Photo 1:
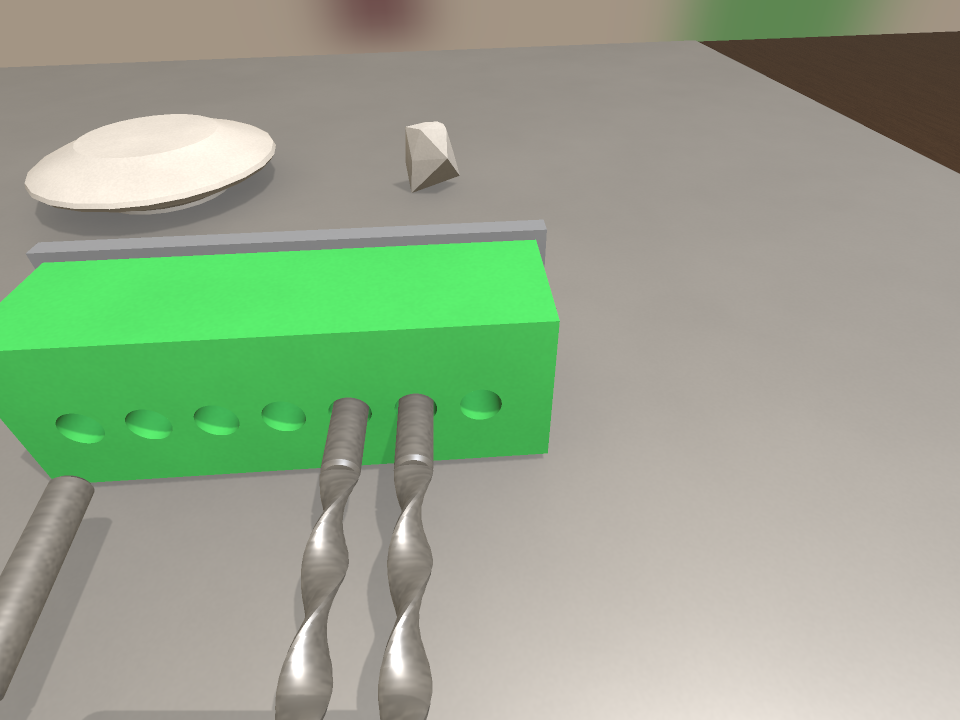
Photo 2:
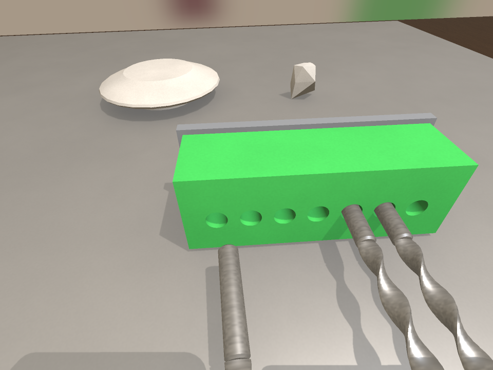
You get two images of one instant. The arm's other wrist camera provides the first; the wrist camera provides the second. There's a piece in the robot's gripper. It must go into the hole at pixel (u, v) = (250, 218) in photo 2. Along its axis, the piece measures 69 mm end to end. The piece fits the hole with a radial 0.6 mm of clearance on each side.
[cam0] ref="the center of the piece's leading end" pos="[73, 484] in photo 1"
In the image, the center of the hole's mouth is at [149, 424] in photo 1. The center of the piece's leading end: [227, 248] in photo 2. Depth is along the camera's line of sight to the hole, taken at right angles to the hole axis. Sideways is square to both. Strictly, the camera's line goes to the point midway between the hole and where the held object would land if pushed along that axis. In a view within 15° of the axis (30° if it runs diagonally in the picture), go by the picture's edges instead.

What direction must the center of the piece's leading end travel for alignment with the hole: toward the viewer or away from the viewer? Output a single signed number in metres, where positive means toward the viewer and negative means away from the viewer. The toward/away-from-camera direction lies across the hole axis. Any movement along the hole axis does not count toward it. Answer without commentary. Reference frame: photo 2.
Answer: 0.0012

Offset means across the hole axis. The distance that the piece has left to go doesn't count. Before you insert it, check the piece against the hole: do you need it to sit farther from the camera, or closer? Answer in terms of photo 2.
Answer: Closer

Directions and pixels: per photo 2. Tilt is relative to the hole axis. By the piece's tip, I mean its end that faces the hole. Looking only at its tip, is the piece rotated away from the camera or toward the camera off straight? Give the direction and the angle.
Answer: Toward the camera, 4°

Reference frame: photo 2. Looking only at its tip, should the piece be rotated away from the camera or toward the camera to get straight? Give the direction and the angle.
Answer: Away from the camera, 4°

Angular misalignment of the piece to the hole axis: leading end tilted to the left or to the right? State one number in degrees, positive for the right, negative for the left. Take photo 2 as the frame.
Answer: -3

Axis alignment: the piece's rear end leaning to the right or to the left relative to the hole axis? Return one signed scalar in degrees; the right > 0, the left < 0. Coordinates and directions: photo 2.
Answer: 3
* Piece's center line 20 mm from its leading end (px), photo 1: [13, 609]
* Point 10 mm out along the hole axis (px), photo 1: [124, 469]
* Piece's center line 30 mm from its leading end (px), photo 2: [237, 355]
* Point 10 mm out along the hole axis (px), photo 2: [253, 241]
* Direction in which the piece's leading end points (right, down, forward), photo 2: [-0.13, -0.69, 0.71]
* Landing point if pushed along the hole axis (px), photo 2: [227, 222]
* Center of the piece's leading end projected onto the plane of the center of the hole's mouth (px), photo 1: [105, 432]

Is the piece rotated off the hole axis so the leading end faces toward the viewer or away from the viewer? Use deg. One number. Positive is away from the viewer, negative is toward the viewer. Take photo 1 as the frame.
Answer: -1

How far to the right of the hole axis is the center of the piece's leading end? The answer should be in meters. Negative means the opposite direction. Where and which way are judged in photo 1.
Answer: -0.0054

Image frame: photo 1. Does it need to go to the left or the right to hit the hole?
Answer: right
